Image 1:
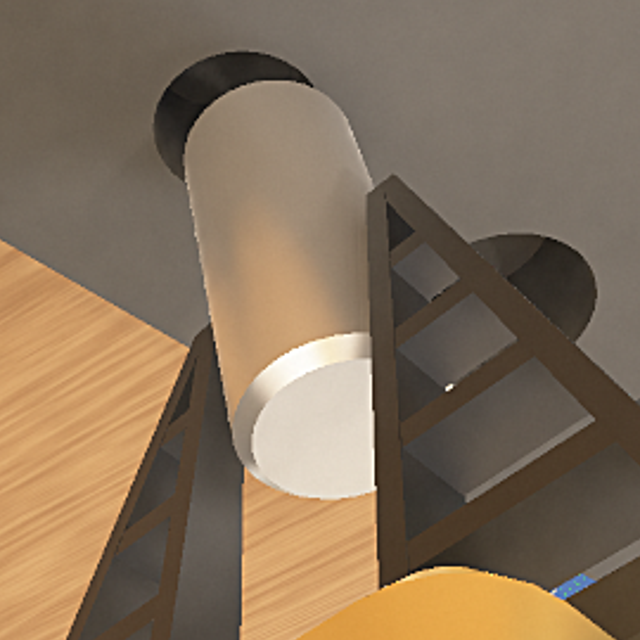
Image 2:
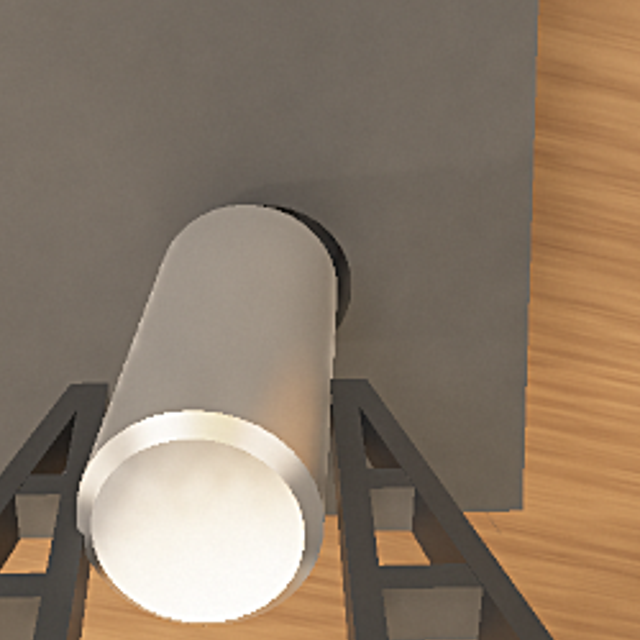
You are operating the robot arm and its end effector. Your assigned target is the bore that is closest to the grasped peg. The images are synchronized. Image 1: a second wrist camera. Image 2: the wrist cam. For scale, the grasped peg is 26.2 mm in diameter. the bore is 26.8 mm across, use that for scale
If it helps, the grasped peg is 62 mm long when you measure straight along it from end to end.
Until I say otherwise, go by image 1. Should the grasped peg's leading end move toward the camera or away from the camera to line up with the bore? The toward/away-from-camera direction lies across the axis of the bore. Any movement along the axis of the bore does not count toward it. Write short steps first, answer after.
Image 1: tip at [267, 150], bore at [239, 127]
Image 2: tip at [249, 282], bore at [264, 286]
Let g be the gap along the axis, d the offset away from image 1's camera, and s the offset to the right in image 1
s ≈ 3.7 mm
In image 1 it looks 4.1 mm out along the axis: 0.55 g + 0.84 d - 0.01 s = 4.1
In image 2 it looks -0.6 mm out along the axis: 0.42 g - 0.75 d - 0.51 s = -0.6
Solving: g = 5.5 mm, d = 1.3 mm
Final answer: Toward

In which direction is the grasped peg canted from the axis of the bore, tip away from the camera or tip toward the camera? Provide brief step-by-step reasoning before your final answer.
Tip at [267, 150]
50 mm back along its center line: [328, 364]
If it were straight, that would be at [312, 378]
The difference has a component of 10.5 px toward the camera
At about 5.76 px/mm, that's 10.5 / 5.76 = 1.8 mm
Its back end leans asin(1.8 / 50) = 2° that way, so its tip points away from the camera
Final answer: Away
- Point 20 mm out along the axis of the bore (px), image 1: [252, 203]
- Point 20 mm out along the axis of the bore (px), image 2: [261, 347]
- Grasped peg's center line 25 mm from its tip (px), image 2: [232, 362]
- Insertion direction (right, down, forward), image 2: [-0.01, -0.31, 0.95]
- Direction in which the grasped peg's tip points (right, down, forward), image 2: [0.05, -0.31, 0.95]
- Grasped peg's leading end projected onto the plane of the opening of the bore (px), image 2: [250, 266]
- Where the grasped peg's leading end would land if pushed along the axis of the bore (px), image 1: [263, 130]
